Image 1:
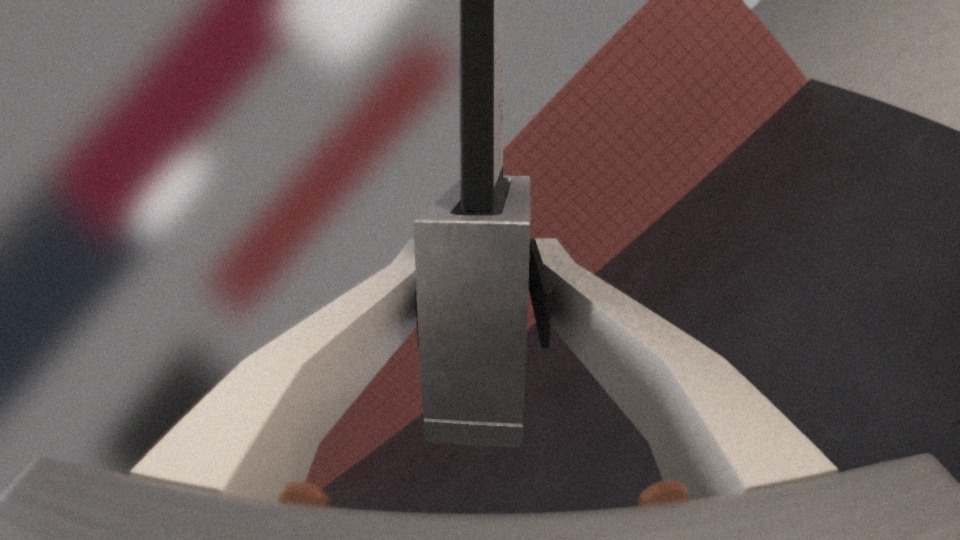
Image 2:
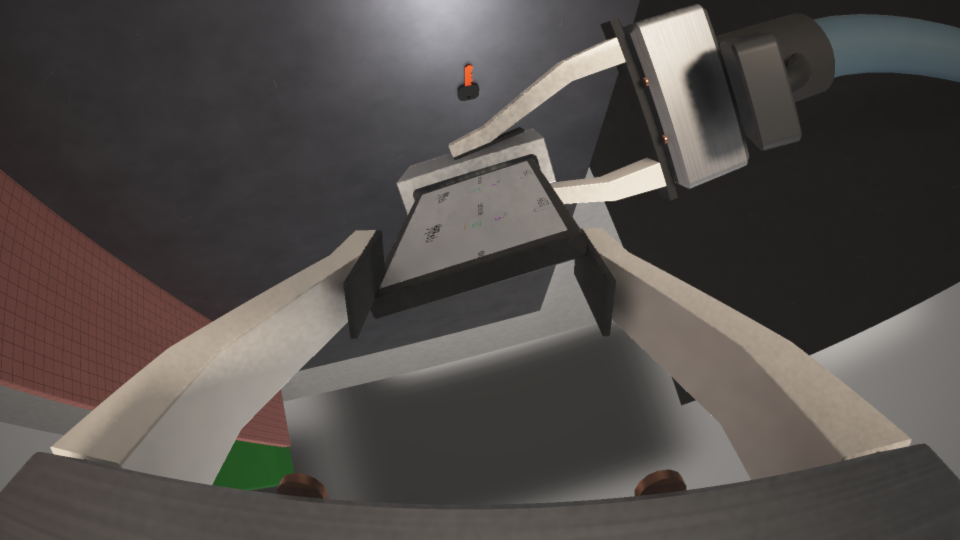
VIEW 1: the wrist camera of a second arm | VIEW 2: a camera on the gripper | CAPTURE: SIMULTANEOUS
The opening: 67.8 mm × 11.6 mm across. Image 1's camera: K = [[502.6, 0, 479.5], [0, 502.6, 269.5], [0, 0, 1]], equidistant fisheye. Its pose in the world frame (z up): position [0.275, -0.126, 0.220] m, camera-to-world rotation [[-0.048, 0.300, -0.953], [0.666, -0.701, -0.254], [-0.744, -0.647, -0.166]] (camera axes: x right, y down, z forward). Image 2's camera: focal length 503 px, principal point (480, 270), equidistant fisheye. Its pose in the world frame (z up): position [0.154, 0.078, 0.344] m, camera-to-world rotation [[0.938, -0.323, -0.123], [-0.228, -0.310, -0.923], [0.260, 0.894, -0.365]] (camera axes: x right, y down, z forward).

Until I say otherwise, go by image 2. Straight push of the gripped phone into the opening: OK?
Yes. It's lined up and straight, so slide it straight in.
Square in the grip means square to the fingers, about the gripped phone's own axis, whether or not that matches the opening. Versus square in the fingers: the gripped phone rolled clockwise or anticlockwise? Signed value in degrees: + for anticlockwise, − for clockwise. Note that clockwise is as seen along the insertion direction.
17.8
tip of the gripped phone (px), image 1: (486, 191)
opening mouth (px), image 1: (487, 191)
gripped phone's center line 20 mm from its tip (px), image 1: (486, 120)
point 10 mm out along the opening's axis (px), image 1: (487, 156)
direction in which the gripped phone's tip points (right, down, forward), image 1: [0.00, 0.95, 0.30]
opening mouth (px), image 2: (476, 181)
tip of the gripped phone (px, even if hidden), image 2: (476, 182)
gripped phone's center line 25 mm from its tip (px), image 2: (476, 192)
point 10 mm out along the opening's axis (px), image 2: (476, 185)
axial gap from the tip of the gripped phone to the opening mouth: 0 mm
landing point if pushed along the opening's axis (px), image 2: (476, 182)
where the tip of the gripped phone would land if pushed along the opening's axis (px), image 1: (486, 191)
